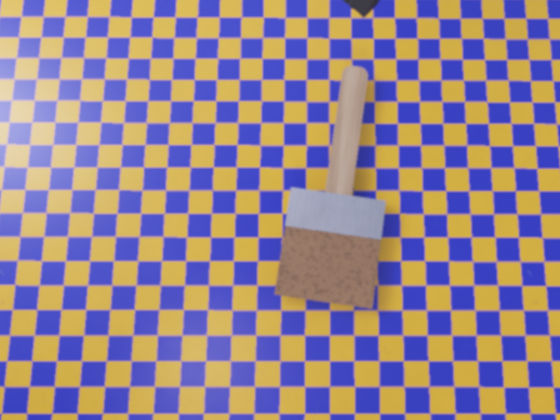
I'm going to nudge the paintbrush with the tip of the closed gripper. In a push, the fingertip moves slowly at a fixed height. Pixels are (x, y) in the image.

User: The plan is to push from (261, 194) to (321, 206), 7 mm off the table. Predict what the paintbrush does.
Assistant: It slides along with almost no turn.
